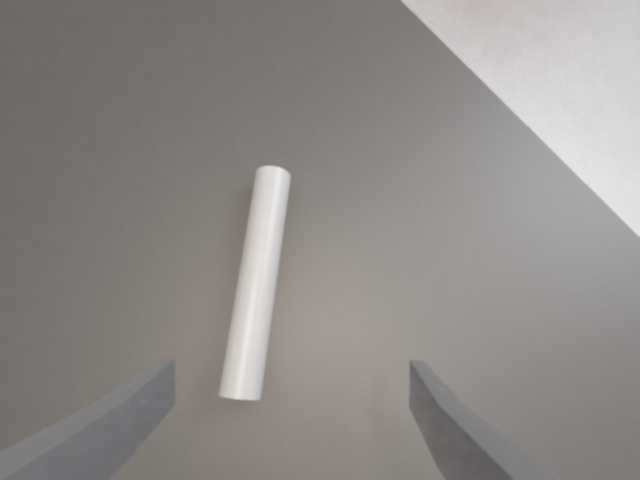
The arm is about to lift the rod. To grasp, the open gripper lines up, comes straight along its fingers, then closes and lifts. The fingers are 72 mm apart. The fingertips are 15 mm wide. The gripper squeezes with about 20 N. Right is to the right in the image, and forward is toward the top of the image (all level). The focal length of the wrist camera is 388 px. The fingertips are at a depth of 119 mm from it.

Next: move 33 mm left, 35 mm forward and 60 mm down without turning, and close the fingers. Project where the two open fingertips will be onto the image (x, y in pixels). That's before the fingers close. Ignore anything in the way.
(161, 300) and (309, 301)

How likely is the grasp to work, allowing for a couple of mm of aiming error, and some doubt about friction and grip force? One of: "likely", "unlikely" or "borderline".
likely
